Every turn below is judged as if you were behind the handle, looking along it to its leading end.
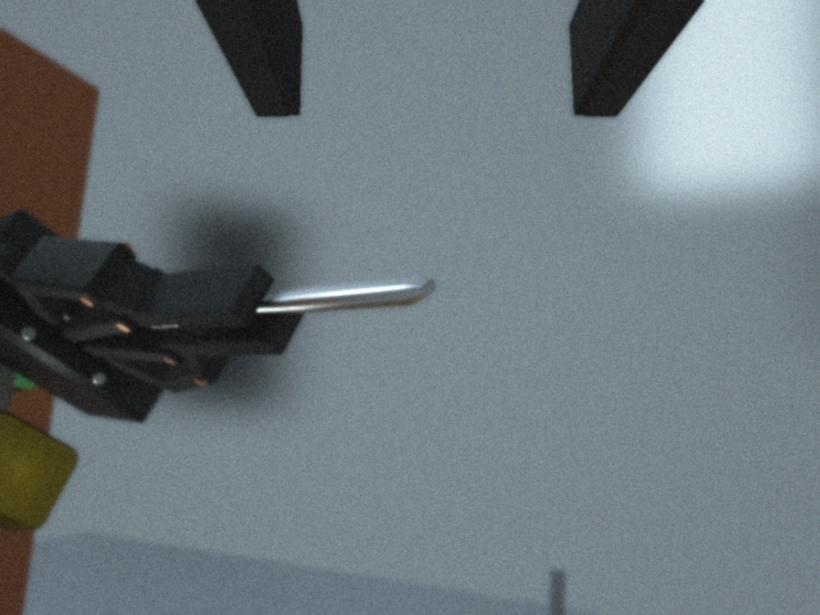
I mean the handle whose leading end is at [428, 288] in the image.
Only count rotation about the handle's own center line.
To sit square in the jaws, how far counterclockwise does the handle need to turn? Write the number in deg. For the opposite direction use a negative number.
-26

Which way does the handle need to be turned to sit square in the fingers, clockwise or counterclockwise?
Clockwise
